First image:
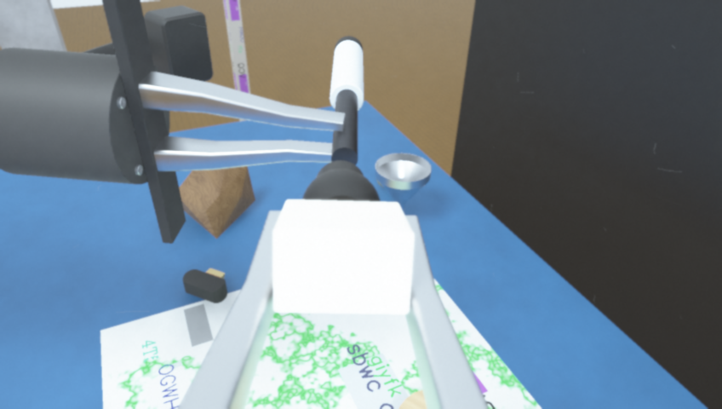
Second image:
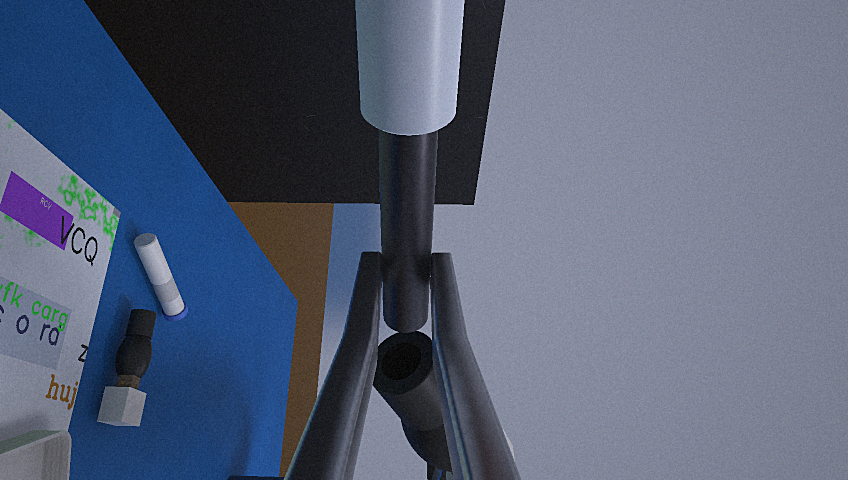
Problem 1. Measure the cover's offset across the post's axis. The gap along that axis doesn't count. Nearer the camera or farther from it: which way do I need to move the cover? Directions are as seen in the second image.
Farther from it.

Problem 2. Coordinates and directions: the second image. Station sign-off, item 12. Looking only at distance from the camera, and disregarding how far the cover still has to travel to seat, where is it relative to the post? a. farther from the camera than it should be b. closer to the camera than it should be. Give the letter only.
b

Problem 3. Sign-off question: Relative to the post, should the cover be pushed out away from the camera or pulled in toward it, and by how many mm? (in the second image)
Out away from the camera, 1 mm

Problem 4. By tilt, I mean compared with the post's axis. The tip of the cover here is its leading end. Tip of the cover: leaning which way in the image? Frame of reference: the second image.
Left

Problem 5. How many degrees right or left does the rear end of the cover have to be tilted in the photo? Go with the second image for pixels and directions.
23° left.

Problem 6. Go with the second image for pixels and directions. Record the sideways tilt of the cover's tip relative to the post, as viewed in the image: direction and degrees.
Left, 23°

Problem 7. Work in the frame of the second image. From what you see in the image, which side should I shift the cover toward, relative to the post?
The right
